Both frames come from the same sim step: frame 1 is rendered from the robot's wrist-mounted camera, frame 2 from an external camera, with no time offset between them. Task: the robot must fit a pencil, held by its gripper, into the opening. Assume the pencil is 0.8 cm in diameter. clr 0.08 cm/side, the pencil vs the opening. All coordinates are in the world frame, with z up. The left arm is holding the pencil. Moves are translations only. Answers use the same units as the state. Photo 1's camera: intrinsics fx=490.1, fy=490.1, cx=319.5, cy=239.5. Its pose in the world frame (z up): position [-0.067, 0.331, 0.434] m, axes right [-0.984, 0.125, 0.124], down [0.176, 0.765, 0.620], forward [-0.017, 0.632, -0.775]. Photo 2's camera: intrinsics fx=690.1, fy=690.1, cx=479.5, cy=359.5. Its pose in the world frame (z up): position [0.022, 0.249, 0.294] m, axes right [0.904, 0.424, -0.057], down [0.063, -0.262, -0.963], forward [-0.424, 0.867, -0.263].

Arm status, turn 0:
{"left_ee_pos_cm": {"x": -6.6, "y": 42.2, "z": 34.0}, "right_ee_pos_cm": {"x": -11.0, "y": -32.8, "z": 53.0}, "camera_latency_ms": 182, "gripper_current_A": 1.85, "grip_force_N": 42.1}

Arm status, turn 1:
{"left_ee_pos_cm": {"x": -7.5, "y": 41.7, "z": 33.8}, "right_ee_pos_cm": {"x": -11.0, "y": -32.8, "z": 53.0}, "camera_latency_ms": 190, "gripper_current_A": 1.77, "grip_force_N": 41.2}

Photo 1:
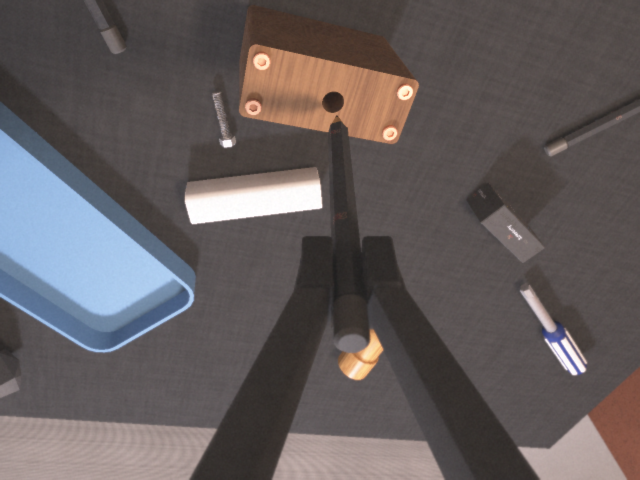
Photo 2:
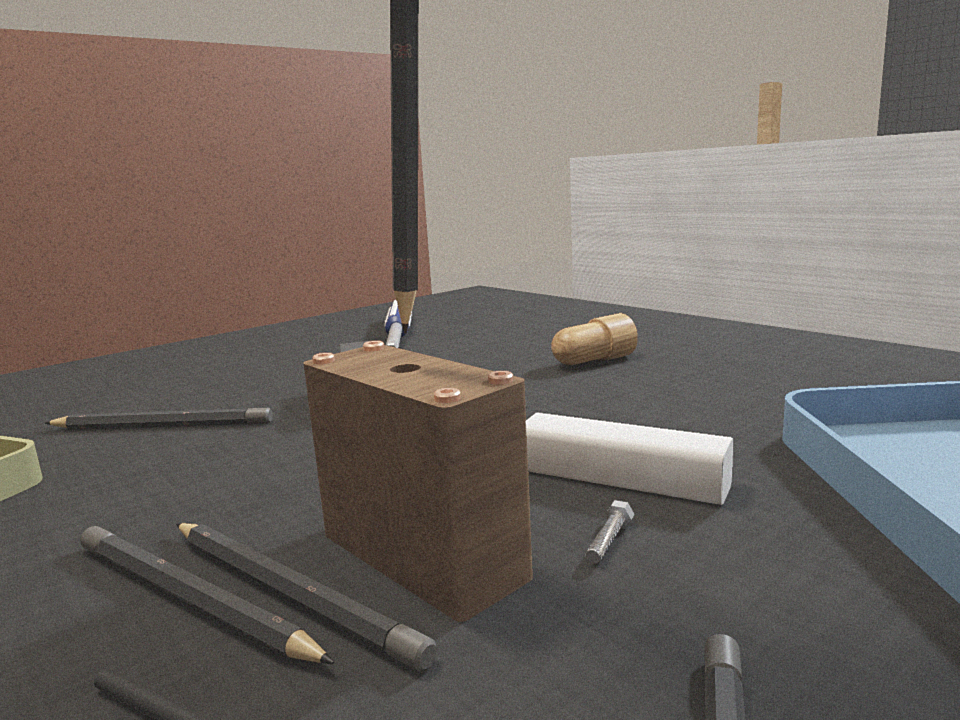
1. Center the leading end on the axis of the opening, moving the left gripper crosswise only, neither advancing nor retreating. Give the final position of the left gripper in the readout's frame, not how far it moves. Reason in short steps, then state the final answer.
Now at {"x": -7.5, "y": 41.7, "z": 33.8}
Move by {"x": 0.0, "y": -0.1, "z": 0.0}
x: -7.5 + 0.0 = -7.5
y: 41.7 - 0.1 = 41.6
z: 33.8 + 0.0 = 33.8
=> {"x": -7.5, "y": 41.6, "z": 33.8}
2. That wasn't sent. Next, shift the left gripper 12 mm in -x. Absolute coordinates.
{"x": -8.7, "y": 41.7, "z": 33.8}
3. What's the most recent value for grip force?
41.2 N
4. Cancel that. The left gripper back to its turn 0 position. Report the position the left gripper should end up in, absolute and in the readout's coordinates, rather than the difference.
{"x": -6.6, "y": 42.2, "z": 34.0}
